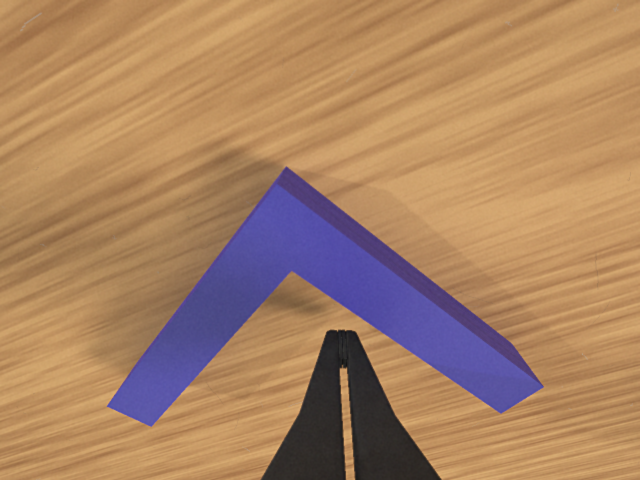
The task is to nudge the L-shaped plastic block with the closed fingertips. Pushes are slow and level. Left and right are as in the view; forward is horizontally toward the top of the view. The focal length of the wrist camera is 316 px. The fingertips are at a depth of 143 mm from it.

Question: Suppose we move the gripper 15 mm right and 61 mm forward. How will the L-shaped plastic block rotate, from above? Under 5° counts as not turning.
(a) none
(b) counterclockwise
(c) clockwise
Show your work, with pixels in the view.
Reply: The push goes from (341, 334) to (385, 205).
In the view, it goes mostly up.
The center of mass is at (309, 311).
The push's line passes right of the center of mass.
Pushing up, right of the center of mass, turns it counterclockwise.
Answer: b
